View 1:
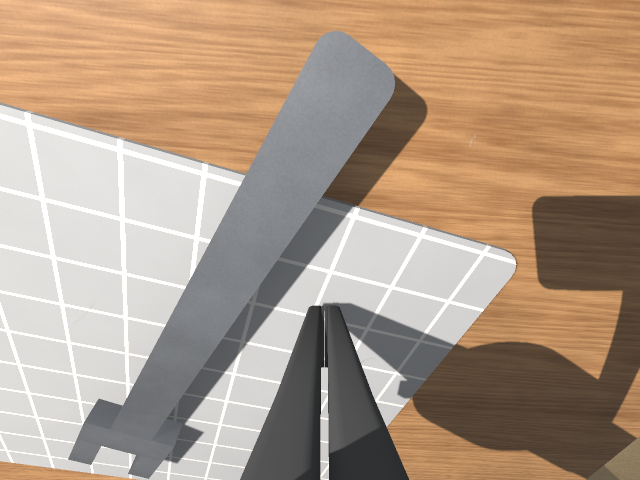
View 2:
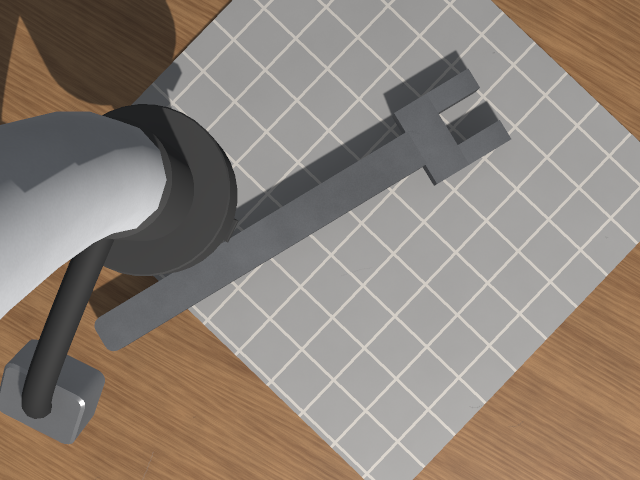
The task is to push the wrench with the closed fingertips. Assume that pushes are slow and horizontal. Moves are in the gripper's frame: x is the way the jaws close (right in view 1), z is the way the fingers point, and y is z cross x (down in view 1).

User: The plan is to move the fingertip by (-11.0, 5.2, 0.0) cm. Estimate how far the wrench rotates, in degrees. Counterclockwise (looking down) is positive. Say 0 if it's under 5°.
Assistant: 0

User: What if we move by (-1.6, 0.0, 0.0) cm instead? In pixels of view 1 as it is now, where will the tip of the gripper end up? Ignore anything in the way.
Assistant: (288, 308)

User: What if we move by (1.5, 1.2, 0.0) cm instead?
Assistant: (355, 327)
